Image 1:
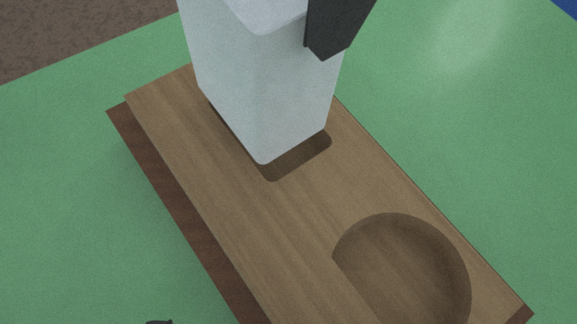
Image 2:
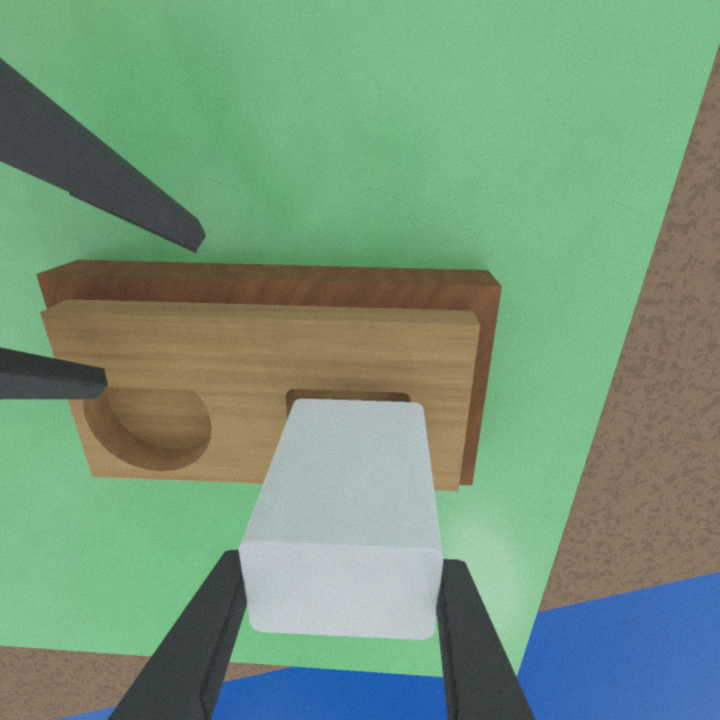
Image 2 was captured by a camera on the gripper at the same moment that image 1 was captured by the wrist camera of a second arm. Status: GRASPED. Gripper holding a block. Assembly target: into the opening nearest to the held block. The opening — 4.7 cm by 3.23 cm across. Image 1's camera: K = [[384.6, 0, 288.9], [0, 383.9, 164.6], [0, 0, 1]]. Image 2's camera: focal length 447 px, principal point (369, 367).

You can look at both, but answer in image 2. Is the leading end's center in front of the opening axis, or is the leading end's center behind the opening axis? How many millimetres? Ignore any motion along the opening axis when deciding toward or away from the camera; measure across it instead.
in front, 2 mm

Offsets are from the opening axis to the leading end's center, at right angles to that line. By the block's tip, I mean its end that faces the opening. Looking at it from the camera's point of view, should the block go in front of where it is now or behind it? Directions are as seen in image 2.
behind

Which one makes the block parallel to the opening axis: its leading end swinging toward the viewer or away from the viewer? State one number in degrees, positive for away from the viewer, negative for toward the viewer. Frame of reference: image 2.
0

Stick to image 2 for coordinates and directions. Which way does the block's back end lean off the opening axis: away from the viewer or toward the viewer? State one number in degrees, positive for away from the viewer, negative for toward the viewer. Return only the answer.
0

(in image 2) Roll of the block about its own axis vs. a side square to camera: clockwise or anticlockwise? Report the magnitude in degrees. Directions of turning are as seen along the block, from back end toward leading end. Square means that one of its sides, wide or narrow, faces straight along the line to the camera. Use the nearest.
anticlockwise, 5 degrees

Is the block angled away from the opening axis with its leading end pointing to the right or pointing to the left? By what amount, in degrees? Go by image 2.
0 degrees

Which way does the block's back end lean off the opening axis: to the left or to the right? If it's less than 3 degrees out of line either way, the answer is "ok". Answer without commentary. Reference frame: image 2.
ok

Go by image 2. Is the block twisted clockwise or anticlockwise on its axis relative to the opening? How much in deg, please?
0 degrees

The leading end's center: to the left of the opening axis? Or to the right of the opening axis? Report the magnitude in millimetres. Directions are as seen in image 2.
right, 4 mm

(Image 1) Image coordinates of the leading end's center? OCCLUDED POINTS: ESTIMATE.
(260, 103)

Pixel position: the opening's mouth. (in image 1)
(269, 121)

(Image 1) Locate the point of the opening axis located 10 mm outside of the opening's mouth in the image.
(269, 107)

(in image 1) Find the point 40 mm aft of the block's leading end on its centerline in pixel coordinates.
(258, 27)

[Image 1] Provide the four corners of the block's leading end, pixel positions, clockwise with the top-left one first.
(196, 82), (259, 49), (326, 125), (261, 166)

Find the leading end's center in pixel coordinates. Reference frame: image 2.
(357, 437)

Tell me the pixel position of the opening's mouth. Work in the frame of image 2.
(348, 427)

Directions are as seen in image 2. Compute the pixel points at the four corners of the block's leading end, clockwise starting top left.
(294, 398), (422, 403), (417, 472), (298, 468)

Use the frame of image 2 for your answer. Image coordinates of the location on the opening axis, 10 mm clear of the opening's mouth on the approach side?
(345, 442)

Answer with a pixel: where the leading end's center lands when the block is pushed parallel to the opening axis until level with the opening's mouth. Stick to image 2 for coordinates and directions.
(359, 424)

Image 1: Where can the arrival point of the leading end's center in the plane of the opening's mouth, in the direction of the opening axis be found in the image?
(260, 115)
